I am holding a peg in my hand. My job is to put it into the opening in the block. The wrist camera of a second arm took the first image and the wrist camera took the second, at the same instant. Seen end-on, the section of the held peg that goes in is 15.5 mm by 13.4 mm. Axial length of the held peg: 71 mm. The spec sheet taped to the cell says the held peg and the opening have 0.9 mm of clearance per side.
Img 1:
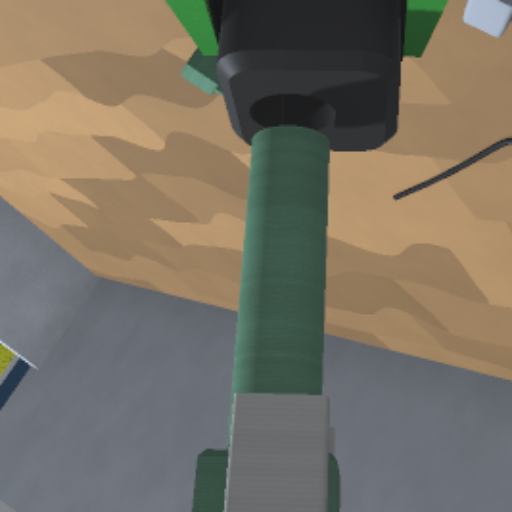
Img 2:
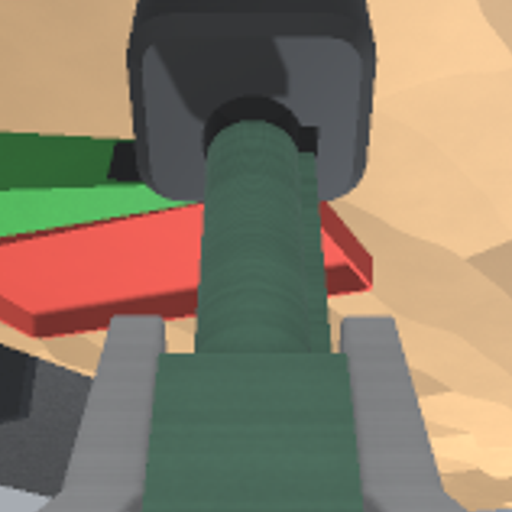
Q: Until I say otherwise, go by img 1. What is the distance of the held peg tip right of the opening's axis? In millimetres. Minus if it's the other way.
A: 0

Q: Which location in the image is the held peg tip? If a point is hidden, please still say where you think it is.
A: [291, 142]

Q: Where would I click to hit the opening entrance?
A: [292, 114]

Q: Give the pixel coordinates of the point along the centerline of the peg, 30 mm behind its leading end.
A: [281, 321]

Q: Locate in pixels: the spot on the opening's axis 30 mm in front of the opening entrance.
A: [283, 286]

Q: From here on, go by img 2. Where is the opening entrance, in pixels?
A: [252, 142]

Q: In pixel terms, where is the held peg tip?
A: [252, 162]

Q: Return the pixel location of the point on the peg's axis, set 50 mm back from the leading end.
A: [252, 416]

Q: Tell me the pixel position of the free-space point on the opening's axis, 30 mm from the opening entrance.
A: [252, 267]

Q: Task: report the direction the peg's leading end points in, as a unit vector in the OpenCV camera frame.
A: [0.00, -0.69, 0.72]

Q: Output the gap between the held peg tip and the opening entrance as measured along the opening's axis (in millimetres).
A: 5 mm

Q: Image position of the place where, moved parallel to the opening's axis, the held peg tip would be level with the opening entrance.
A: [252, 142]

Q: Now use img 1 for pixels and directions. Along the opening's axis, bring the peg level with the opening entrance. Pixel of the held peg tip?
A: [292, 114]

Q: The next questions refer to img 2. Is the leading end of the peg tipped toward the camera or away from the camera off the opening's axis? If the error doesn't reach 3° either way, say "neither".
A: neither
